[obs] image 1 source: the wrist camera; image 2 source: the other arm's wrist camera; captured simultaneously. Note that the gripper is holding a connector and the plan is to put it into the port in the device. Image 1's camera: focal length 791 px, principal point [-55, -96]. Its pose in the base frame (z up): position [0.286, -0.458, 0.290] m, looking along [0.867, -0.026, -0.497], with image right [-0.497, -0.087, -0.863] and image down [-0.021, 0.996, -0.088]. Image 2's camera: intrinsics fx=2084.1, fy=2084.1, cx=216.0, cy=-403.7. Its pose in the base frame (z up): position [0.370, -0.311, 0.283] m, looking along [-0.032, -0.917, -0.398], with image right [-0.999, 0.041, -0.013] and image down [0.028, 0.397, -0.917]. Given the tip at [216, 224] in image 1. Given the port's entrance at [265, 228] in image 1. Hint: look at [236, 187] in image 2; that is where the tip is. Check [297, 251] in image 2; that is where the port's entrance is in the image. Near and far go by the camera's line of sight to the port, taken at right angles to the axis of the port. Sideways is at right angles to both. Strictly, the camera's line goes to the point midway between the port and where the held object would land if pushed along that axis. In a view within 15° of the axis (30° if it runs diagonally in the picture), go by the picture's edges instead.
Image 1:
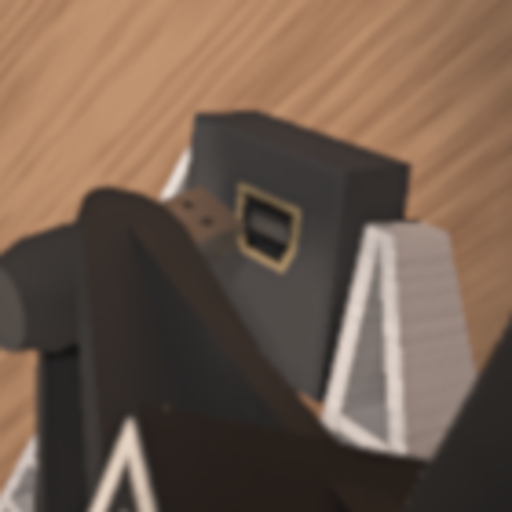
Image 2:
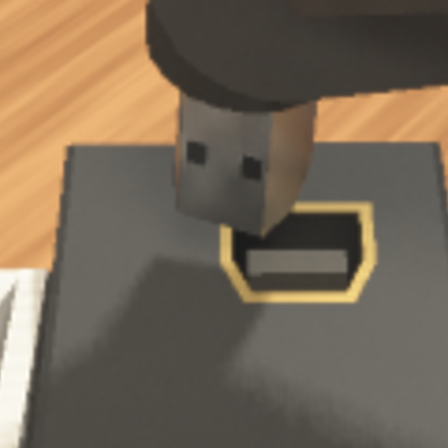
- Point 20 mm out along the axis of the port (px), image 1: [164, 245]
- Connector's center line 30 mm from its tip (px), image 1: [60, 283]
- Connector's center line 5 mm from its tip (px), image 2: [241, 129]
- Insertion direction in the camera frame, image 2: [0.01, 0.92, 0.39]
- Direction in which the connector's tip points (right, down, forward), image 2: [-0.06, 0.87, 0.49]
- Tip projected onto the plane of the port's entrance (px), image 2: [236, 257]
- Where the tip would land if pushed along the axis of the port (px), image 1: [242, 220]

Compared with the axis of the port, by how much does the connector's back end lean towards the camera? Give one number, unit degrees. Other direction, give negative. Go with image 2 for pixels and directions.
6

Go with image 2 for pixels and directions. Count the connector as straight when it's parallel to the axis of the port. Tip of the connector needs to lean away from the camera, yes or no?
No

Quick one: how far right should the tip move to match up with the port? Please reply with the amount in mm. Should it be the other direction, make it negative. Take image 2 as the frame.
4.0

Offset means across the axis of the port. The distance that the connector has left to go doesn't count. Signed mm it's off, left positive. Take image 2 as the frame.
4.0 mm

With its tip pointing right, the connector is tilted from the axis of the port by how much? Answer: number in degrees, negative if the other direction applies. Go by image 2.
-4

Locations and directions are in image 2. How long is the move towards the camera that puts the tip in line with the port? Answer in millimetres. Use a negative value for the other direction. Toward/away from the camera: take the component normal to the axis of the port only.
-0.5

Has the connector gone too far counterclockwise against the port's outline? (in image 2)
No
